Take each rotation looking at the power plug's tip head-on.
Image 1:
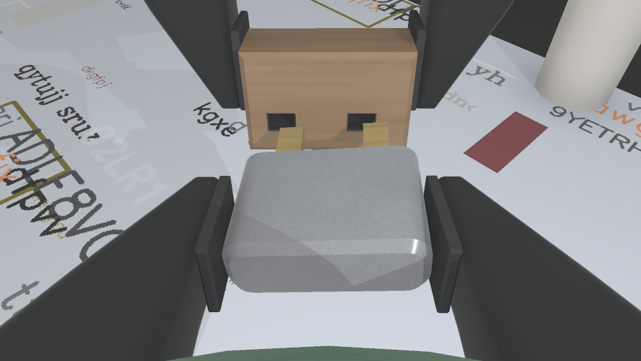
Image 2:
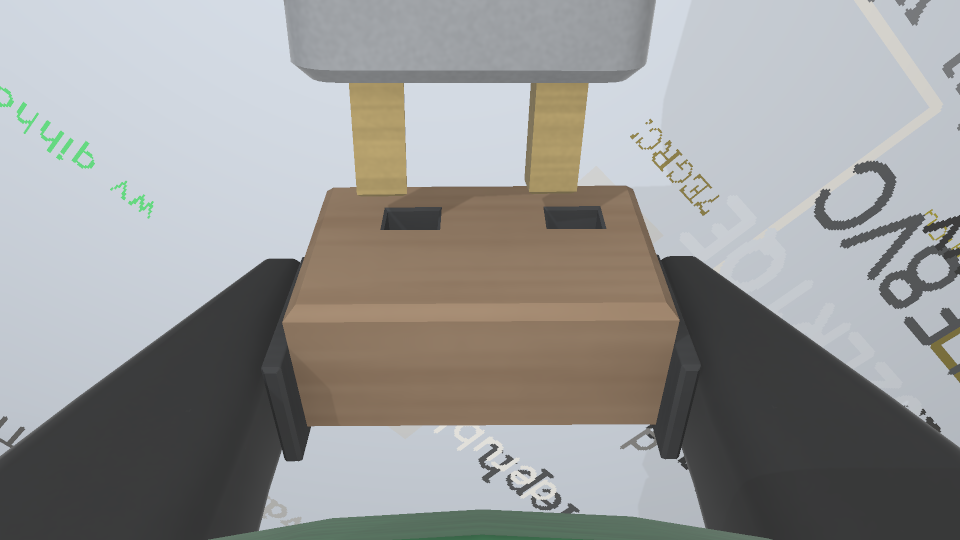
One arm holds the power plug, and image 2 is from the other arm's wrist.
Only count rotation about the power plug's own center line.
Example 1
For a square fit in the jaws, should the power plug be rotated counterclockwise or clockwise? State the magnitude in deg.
Counterclockwise, 5 degrees
